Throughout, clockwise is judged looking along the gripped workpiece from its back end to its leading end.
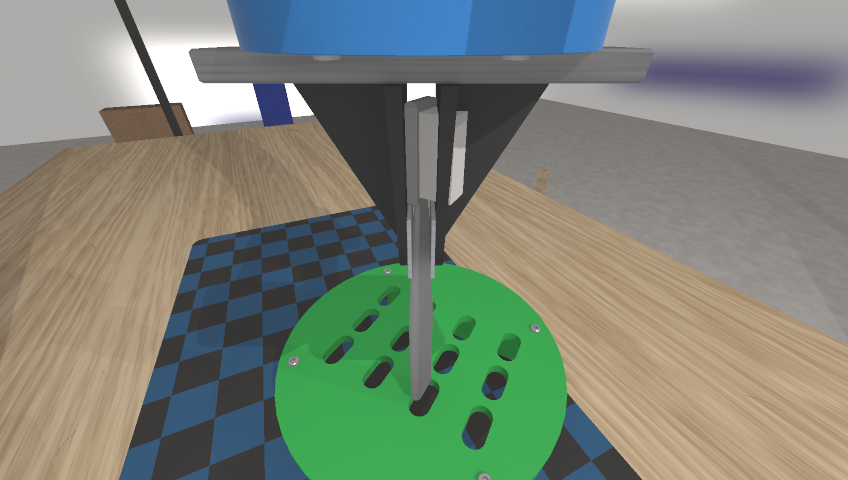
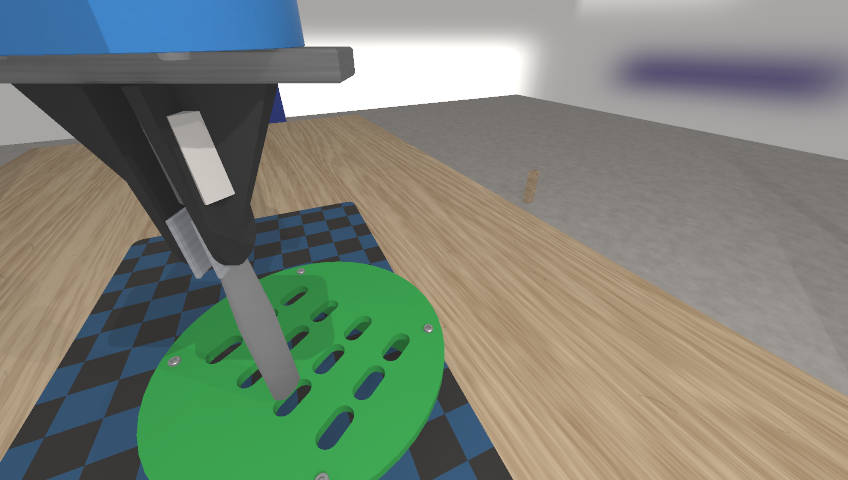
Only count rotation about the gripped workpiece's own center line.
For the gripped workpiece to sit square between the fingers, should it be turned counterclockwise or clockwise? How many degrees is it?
counterclockwise, 30°

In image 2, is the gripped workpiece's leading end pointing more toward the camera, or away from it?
away
